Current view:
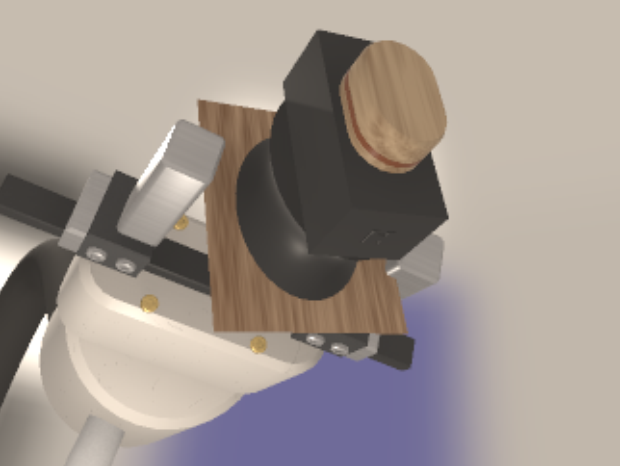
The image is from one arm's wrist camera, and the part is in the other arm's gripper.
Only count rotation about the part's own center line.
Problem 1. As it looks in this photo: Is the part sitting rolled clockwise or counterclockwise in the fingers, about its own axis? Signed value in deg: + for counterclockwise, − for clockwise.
19
